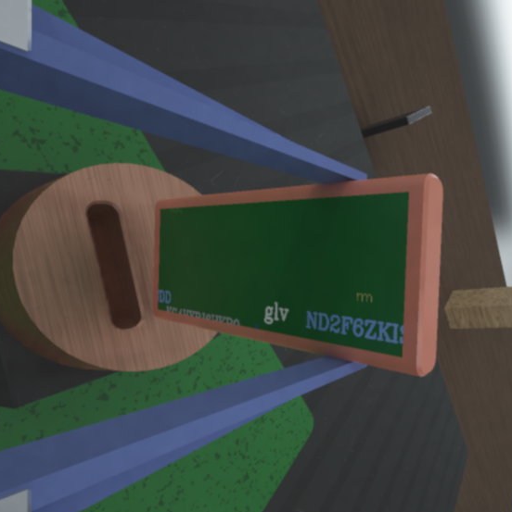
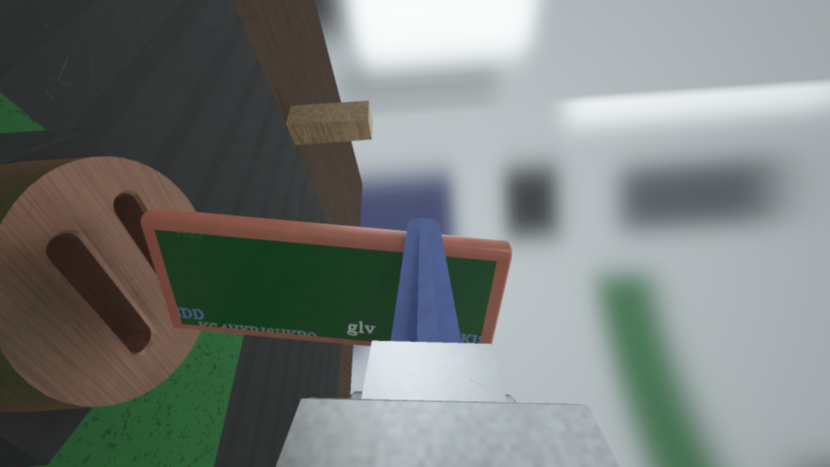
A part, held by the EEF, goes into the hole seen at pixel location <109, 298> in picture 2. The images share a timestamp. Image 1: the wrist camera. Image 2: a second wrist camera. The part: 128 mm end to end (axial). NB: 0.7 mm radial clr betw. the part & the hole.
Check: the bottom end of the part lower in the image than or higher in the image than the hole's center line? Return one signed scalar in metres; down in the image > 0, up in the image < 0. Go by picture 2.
-0.0082
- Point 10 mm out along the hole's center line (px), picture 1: [130, 264]
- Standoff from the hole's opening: 0.0121 m
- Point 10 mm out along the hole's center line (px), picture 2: [138, 296]
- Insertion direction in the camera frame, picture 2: [-1.00, 0.07, 0.00]
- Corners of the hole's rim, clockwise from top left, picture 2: [42, 248], [74, 227], [157, 334], [139, 357]
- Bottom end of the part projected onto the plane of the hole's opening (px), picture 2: [133, 274]
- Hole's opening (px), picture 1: [116, 266]
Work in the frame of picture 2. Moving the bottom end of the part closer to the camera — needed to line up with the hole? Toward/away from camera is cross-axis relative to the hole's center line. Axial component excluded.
Yes
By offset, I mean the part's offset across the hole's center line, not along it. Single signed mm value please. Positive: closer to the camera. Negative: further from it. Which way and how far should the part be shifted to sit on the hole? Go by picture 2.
9.8
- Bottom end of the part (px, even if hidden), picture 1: [165, 259]
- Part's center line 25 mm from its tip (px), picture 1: [198, 261]
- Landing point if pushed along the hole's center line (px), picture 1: [148, 262]
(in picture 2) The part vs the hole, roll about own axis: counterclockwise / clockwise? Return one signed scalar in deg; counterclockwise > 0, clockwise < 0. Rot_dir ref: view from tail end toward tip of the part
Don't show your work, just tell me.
-9.0
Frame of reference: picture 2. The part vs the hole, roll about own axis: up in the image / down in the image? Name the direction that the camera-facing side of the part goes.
Up
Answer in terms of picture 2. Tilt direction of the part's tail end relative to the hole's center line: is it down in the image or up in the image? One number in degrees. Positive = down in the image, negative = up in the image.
9.3
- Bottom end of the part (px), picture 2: [165, 272]
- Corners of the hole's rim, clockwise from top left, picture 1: [86, 203], [117, 203], [144, 324], [116, 332]
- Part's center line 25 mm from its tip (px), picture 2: [230, 278]
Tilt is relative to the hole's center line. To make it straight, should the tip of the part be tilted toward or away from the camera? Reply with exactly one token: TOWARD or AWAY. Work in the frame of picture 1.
TOWARD
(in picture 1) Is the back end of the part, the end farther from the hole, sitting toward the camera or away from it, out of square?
Toward the camera
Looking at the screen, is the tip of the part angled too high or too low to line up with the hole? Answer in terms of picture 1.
Too high
